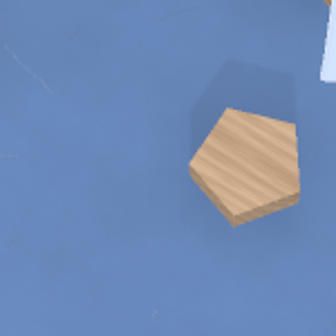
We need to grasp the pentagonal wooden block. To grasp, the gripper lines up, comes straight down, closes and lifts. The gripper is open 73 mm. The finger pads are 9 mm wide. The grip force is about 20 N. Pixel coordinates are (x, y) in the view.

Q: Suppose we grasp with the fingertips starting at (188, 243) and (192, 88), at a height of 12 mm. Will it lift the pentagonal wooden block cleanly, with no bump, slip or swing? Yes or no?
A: No
